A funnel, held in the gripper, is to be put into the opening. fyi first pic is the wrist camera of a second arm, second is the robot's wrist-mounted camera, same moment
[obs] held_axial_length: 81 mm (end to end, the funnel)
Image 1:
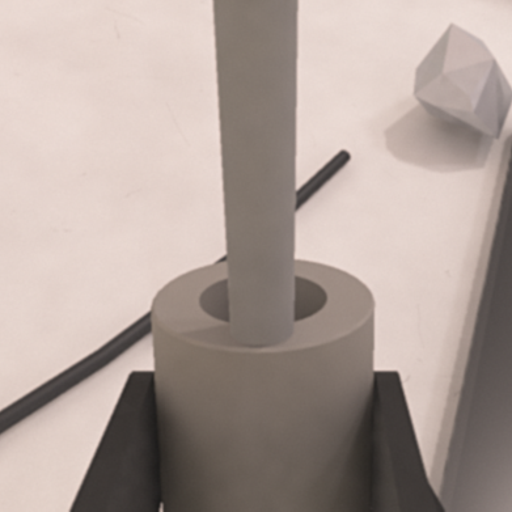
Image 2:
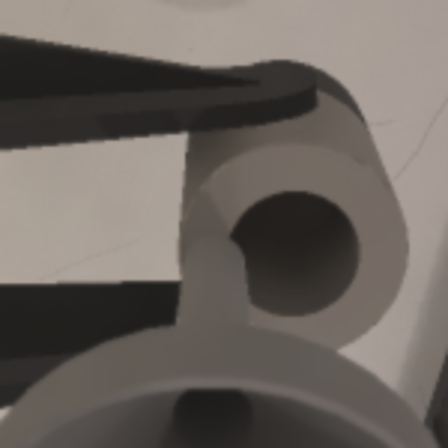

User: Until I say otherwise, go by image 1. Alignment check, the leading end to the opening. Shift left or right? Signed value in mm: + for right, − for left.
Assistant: +0.2

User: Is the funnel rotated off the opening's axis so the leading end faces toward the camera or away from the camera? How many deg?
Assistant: 0 deg

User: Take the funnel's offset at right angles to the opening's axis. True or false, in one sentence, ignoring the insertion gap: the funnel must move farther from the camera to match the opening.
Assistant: True, it must move farther from the camera.
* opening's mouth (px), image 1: (263, 297)
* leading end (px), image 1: (262, 330)
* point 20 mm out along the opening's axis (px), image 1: (260, 158)
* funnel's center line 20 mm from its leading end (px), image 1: (259, 180)
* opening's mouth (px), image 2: (293, 255)
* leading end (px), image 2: (214, 264)
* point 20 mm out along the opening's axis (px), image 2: (301, 311)
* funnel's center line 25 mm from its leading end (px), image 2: (213, 338)
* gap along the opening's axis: 0.1 mm
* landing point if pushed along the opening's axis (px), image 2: (214, 263)
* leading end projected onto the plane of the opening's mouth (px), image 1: (262, 331)
